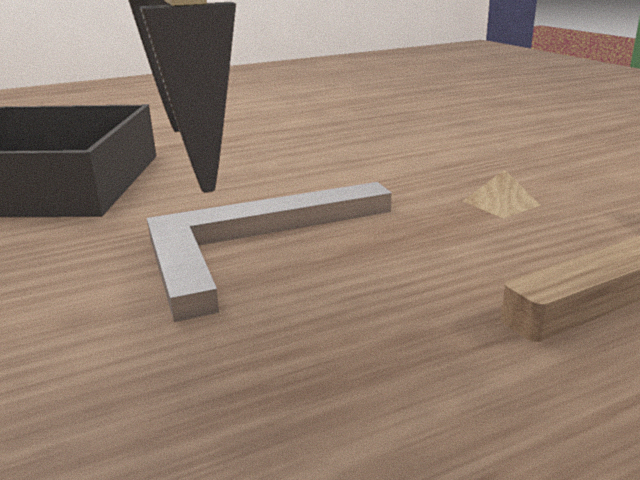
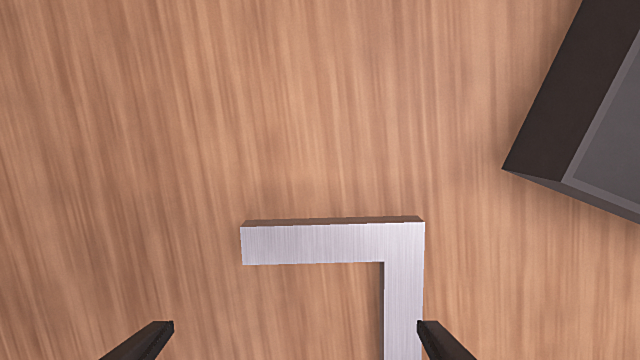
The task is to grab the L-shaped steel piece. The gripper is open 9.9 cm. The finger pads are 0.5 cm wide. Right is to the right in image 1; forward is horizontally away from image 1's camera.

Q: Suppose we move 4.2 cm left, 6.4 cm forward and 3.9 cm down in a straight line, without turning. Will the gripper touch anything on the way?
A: No.
